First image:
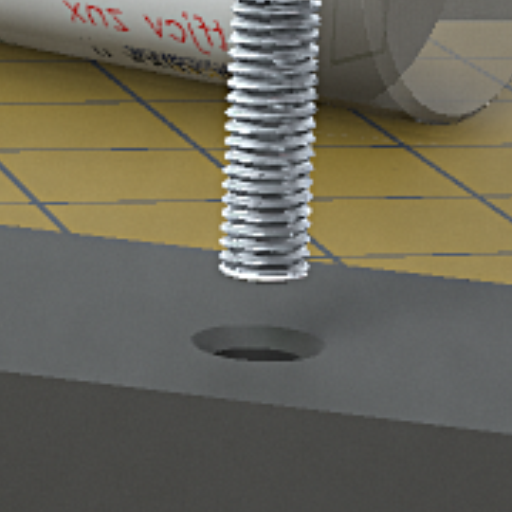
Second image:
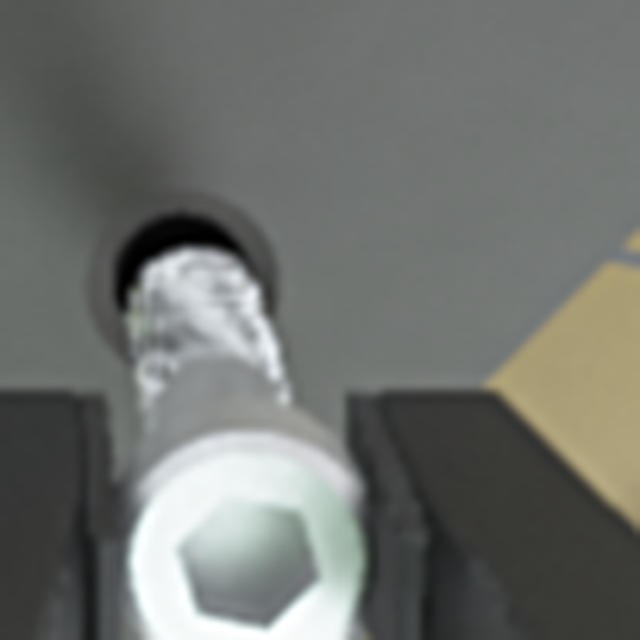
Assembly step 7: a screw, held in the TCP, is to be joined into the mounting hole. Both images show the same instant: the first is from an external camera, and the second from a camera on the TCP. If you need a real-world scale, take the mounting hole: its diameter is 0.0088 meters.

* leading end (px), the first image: (263, 272)
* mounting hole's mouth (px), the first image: (258, 343)
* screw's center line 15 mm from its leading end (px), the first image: (271, 104)
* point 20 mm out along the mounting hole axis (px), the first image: (269, 120)
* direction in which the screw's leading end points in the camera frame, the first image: [-0.07, 0.93, 0.36]
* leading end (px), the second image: (194, 311)
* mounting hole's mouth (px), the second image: (182, 285)
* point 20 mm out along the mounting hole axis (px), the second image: (200, 368)
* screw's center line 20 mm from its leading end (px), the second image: (213, 398)
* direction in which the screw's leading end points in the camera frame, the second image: [0.00, -0.25, 0.97]
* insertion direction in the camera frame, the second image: [0.00, -0.25, 0.97]
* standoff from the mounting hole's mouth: 6.5 mm
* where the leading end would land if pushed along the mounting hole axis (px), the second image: (188, 286)
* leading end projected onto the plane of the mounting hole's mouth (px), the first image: (260, 344)

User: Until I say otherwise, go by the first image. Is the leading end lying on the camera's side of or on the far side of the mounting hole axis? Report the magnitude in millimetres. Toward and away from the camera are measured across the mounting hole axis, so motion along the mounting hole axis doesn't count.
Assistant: 0.3 mm to the camera's side

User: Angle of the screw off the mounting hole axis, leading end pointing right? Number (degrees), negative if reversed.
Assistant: 0

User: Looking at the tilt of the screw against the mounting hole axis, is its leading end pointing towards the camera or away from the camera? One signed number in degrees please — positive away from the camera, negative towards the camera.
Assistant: 0

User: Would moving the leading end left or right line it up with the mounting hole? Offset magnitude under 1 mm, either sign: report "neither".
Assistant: neither
